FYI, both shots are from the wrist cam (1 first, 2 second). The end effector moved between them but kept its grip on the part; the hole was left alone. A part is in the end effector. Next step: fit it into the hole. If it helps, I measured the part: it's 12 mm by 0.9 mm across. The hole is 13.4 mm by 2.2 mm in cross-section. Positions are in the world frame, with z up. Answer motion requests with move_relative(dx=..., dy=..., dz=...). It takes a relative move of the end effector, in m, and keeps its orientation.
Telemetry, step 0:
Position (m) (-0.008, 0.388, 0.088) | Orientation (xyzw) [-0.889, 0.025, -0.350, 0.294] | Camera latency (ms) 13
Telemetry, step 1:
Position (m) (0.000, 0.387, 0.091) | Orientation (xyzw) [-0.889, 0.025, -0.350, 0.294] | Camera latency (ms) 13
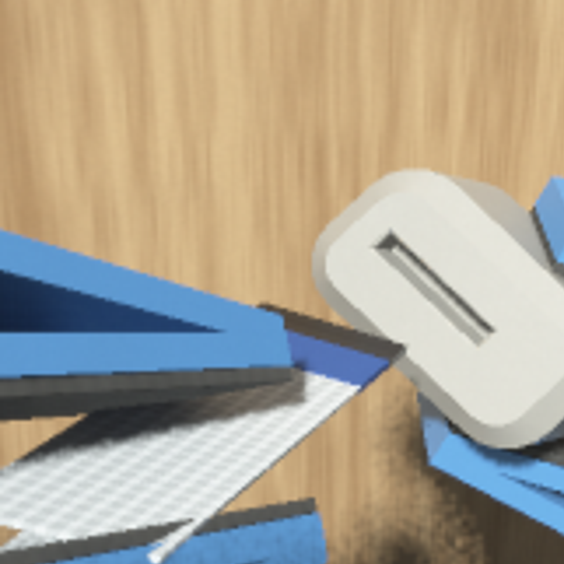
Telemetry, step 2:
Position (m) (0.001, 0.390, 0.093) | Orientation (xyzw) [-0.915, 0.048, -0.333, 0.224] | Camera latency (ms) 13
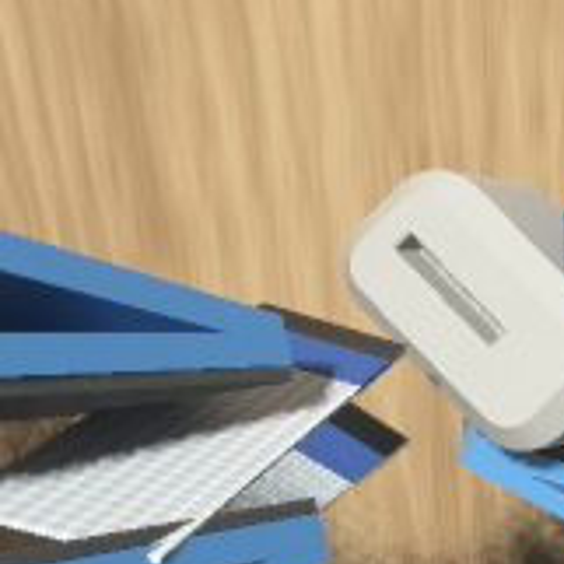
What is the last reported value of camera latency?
13 ms
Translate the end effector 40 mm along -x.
move_relative(dx=-0.040, dy=0.000, dz=0.000)
